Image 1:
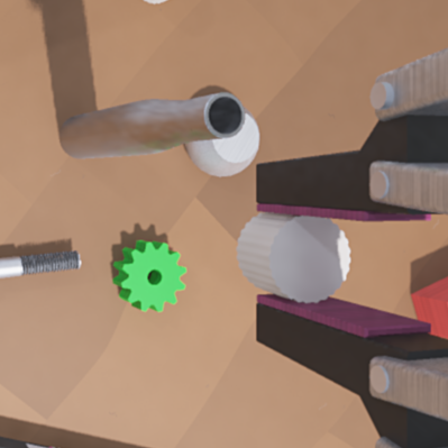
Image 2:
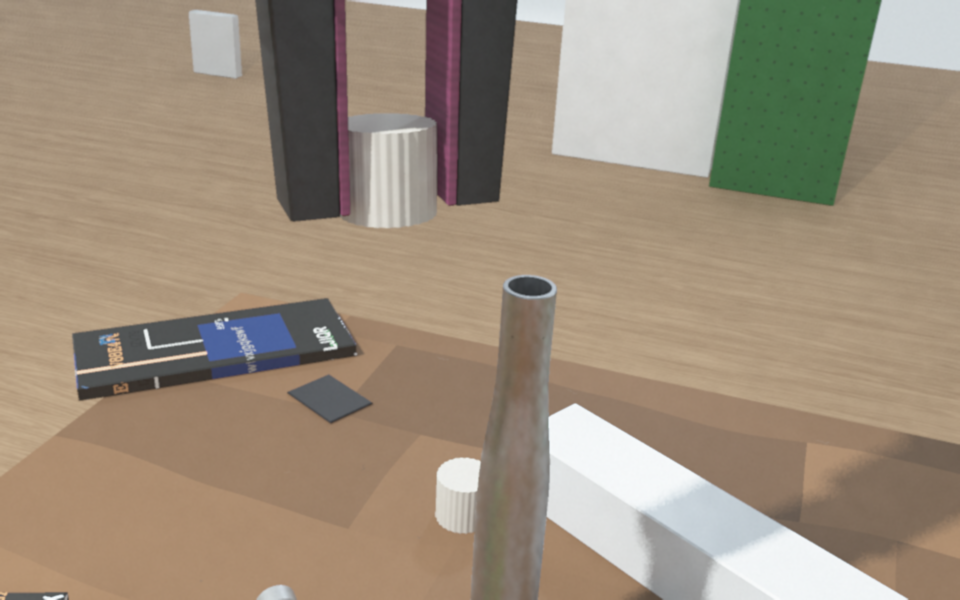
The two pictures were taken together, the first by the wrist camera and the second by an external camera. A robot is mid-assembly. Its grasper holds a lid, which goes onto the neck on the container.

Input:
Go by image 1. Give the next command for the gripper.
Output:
Swing the lid's back end 6° away from the camera, pivoting on its leading end. Move the lid 33 mm up in the image and 2 mm toward the camera. Then guide it straight on.
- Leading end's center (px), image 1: [274, 250]
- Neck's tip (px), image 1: [225, 115]
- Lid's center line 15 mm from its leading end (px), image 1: [303, 257]
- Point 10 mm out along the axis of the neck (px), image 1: [243, 112]
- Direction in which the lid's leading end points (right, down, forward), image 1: [-0.26, 0.00, 0.97]
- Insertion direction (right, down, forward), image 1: [-0.35, 0.00, 0.94]
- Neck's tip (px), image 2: [530, 286]
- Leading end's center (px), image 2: [388, 213]
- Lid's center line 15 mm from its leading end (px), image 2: [386, 138]
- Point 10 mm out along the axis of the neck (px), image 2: [533, 245]
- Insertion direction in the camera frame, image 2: [-0.05, 0.89, 0.45]
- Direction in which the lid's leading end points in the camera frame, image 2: [-0.01, 0.93, 0.37]
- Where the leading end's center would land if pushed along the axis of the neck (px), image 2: [387, 309]
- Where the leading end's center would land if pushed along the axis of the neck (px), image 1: [231, 243]

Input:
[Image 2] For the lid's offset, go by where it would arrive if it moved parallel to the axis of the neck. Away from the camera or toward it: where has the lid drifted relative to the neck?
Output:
Toward it

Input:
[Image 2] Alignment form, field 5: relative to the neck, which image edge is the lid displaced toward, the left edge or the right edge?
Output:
Left edge
